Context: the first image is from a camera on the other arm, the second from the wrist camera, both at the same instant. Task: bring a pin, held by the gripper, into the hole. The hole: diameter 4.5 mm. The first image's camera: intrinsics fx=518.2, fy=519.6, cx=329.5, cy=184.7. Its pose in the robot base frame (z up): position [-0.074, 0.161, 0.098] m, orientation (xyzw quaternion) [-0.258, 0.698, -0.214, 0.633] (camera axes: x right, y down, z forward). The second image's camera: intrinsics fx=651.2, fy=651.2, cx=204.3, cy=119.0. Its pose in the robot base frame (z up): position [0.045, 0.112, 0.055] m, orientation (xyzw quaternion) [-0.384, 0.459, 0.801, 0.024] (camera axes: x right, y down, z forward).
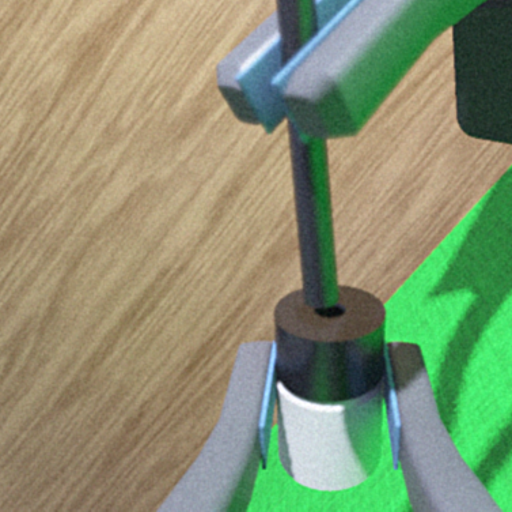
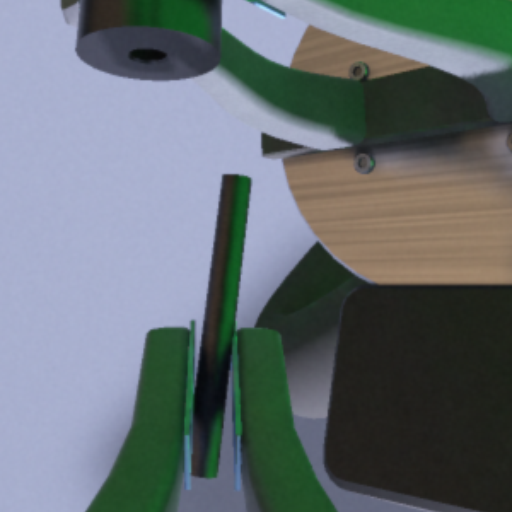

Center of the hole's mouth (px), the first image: (330, 309)
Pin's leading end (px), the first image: (321, 299)
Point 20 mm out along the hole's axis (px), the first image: (330, 186)
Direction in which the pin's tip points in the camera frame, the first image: [0.08, 0.97, 0.21]
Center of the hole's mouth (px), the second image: (148, 56)
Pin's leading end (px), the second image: (237, 177)
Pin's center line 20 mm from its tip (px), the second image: (218, 328)
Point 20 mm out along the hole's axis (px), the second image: (137, 221)
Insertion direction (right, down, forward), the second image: [0.04, -0.96, 0.28]
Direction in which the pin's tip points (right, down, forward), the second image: [0.13, -0.95, 0.27]
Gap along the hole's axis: 11.7 mm
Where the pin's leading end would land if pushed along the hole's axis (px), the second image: (238, 96)
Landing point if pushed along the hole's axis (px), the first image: (321, 386)
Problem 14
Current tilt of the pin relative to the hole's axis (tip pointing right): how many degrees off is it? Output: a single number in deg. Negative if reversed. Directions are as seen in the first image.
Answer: 4
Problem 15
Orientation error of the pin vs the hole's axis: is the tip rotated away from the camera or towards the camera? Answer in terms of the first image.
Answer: Towards
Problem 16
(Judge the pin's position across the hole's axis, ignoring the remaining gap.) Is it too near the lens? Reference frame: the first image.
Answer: Yes
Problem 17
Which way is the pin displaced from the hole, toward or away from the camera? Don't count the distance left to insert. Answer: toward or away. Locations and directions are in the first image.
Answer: toward
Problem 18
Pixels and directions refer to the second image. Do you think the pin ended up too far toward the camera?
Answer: No
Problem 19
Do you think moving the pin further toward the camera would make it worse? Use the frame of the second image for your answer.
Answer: No
